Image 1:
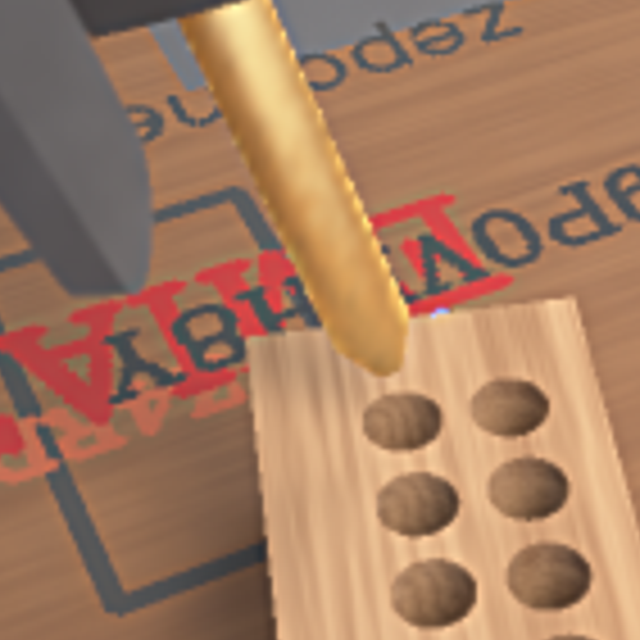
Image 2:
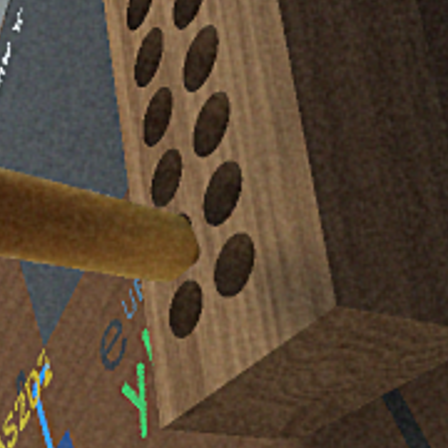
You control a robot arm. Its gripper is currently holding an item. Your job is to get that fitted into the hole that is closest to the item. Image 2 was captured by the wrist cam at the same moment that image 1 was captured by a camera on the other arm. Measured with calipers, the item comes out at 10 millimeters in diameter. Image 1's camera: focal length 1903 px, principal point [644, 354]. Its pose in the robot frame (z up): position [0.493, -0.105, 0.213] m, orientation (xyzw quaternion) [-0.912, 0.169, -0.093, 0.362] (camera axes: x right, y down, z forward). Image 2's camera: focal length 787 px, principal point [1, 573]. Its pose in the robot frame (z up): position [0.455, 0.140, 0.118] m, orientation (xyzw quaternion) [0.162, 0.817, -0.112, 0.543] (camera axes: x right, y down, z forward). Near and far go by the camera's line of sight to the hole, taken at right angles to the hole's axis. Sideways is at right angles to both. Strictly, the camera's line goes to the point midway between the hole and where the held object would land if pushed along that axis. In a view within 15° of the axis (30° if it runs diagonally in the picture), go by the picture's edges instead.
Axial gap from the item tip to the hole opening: 10 mm
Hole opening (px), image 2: [233, 265]
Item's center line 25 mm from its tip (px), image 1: [311, 201]
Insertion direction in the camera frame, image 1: [-0.05, 0.69, 0.72]
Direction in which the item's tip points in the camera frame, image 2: [0.74, -0.14, 0.66]
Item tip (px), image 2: [189, 253]
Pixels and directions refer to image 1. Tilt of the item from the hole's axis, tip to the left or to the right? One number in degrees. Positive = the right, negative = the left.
17
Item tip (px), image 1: [388, 367]
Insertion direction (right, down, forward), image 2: [0.92, 0.01, 0.39]
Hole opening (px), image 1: [402, 421]
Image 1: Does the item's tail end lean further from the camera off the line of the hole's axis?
Yes
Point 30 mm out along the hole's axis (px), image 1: [391, 247]
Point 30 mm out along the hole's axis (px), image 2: [72, 234]
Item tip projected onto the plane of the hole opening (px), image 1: [392, 420]
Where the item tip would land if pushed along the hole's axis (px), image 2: [239, 263]
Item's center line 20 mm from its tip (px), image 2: [107, 236]
